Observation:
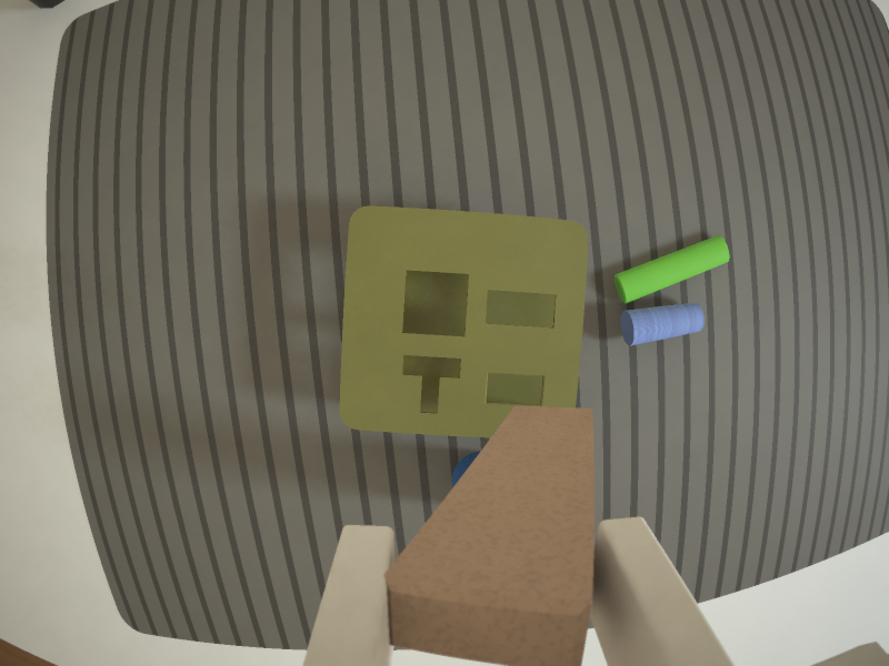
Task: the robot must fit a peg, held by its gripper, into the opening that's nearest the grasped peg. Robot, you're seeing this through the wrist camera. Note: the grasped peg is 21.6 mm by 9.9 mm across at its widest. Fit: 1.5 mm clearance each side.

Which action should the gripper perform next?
Swing the peg's back end 17° to the right, pivoting on its tip. Roll it 4° clockwise, as seen from its back end. Move the peg 2 mm to the right and 6 mm toward the bottom of the picture. Then guide it straight in.
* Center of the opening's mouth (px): [515, 389]
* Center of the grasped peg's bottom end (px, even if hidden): [553, 423]
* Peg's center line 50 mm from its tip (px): [533, 486]
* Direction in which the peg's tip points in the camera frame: [0.29, -0.05, 0.96]
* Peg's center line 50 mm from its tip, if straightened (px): [613, 489]
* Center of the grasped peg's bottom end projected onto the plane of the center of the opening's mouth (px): [510, 376]
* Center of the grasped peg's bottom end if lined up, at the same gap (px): [559, 443]
